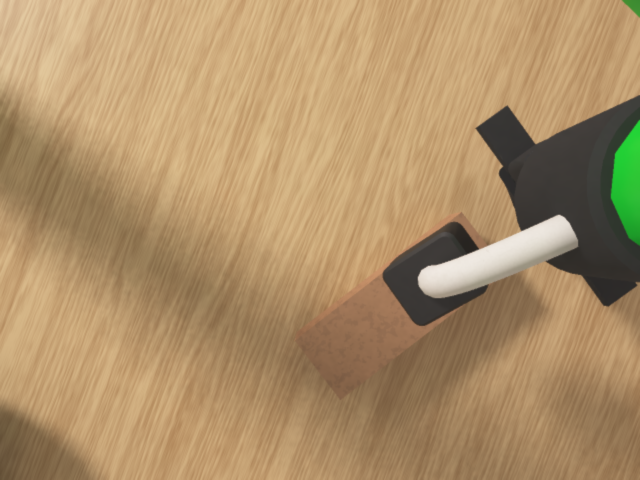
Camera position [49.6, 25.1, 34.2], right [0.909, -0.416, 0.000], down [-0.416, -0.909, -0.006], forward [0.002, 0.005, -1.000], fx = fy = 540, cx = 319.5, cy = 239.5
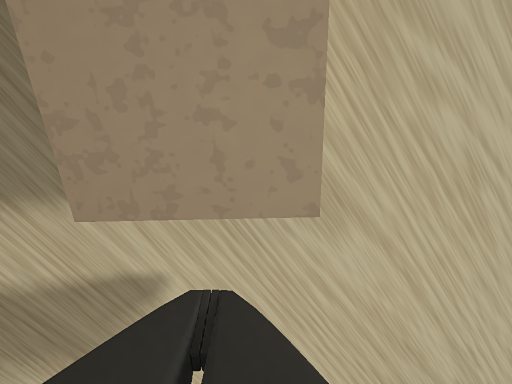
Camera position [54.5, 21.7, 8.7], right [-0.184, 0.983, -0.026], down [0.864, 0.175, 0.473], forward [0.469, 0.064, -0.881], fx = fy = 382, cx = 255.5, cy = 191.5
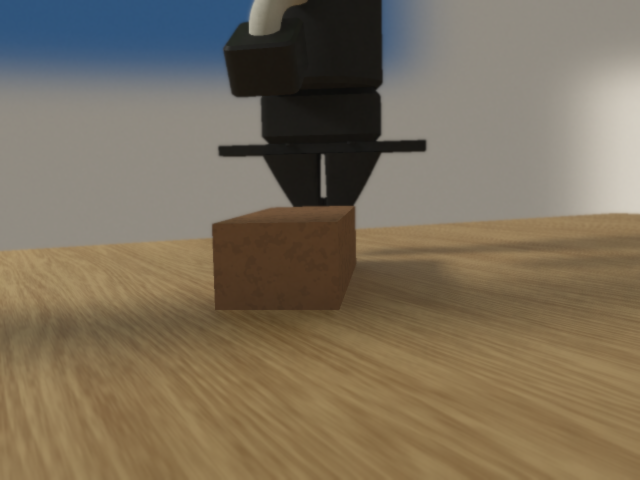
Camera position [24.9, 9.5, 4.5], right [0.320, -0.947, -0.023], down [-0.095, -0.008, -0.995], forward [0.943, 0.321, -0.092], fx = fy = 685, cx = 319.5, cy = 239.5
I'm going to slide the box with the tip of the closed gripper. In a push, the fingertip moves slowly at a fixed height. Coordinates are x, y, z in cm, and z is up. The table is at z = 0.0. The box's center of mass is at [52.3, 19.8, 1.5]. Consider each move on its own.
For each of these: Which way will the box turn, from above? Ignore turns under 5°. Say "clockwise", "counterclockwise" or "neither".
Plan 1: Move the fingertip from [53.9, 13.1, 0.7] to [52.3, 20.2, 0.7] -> neither
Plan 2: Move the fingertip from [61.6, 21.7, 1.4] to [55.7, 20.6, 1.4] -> neither
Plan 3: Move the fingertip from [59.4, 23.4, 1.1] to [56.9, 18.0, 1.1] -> clockwise
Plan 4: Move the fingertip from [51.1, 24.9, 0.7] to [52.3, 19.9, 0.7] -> neither
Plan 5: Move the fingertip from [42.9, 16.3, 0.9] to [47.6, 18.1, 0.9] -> neither
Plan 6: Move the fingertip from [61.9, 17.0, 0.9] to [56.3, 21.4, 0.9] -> counterclockwise
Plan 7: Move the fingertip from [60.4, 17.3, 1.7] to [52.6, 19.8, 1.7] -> counterclockwise
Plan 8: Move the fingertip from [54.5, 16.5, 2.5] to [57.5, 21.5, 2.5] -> counterclockwise
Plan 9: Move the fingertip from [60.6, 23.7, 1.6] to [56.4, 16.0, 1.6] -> clockwise
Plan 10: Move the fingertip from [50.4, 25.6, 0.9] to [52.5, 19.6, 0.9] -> neither
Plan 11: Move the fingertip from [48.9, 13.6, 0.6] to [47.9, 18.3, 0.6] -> clockwise
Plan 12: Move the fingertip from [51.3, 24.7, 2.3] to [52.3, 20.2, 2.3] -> neither
